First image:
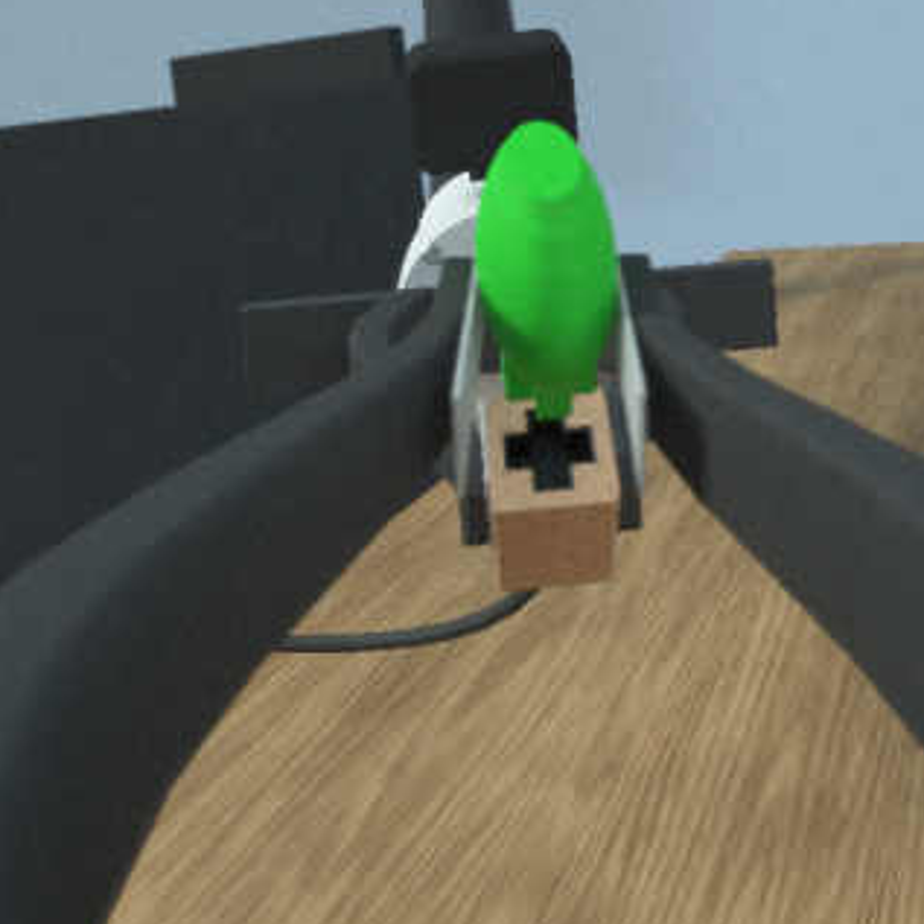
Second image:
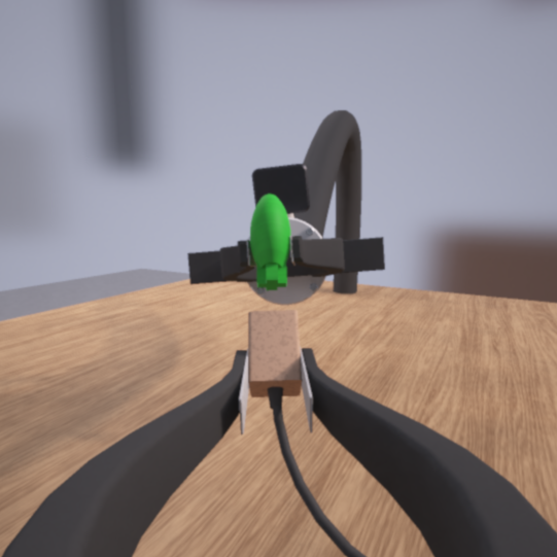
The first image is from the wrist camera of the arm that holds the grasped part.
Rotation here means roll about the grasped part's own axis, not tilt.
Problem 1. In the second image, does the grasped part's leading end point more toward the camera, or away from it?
Toward

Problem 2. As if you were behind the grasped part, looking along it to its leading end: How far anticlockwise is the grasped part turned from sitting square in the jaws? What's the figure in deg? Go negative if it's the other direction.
+7

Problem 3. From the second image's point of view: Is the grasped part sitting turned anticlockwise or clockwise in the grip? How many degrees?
Clockwise, 7°
